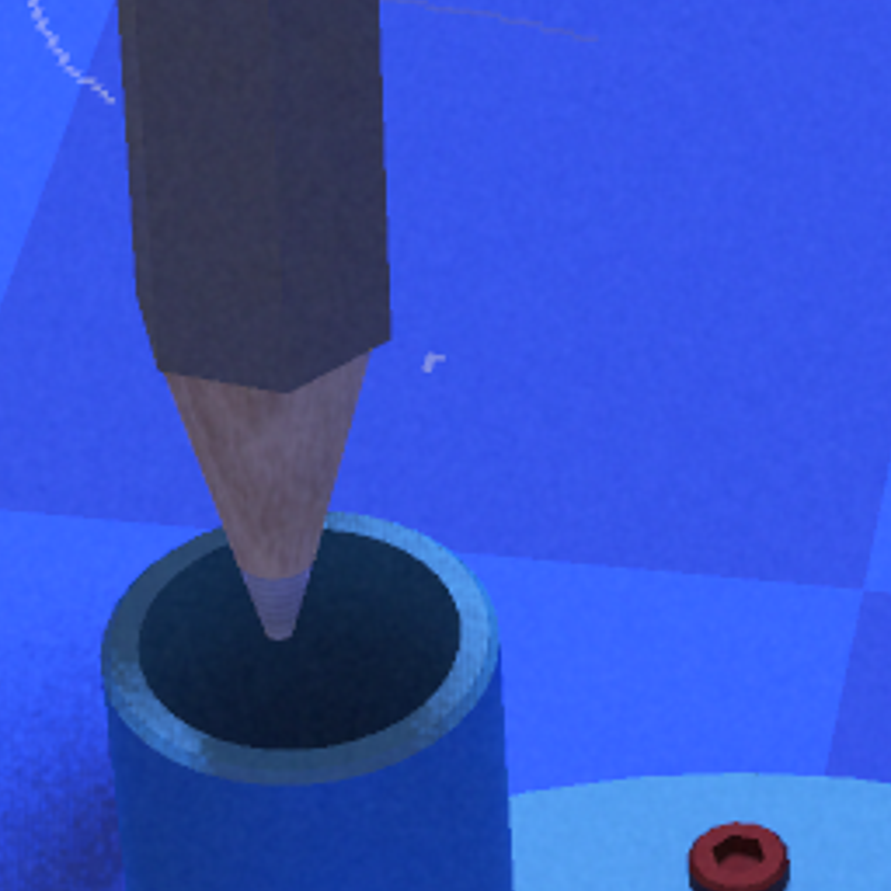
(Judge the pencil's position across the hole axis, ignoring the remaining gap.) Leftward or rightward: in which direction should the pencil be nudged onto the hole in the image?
Rightward
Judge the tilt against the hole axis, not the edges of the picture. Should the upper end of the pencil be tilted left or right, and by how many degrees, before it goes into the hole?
Left, 2 degrees
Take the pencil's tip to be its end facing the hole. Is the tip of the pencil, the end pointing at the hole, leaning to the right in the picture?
No
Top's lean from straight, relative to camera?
5° away from the camera.
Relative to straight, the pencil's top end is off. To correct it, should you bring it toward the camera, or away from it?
toward
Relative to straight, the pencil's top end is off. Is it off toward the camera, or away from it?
away
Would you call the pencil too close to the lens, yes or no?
Yes
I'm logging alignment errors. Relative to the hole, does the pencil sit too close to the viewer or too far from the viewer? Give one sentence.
It sits too close to the viewer.
